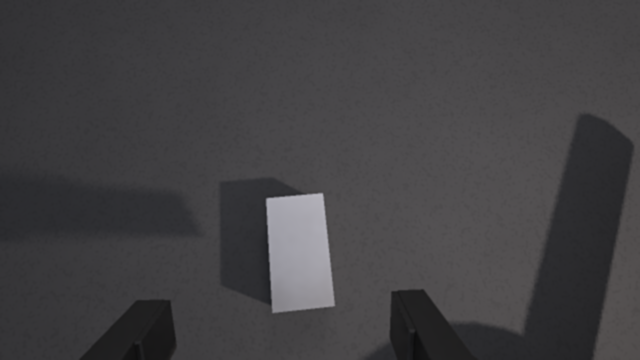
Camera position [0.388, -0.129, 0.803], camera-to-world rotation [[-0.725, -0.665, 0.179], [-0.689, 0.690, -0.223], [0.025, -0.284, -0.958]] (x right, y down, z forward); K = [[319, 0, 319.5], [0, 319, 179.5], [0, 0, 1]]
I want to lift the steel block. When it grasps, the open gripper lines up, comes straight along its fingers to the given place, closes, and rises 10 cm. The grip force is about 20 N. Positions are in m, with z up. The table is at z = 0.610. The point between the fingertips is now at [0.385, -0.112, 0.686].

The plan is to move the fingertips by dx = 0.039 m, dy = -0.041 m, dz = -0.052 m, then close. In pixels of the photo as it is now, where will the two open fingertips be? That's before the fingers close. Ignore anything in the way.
[226, 196] and [360, 192]

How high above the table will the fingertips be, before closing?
0.024 m

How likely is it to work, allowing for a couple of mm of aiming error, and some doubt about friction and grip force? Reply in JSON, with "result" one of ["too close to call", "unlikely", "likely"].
{"result": "likely"}

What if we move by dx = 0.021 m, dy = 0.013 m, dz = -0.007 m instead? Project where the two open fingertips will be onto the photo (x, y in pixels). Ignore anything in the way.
[116, 306] and [319, 298]

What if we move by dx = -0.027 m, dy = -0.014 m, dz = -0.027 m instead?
[270, 334] and [445, 327]

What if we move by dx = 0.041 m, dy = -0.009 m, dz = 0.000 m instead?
[120, 220] and [320, 214]

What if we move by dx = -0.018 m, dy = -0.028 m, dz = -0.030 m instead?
[280, 292] and [445, 285]

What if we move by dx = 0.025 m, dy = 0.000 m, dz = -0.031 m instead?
[166, 270] and [331, 264]

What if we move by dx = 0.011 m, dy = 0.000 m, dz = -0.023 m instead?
[180, 295] and [357, 288]
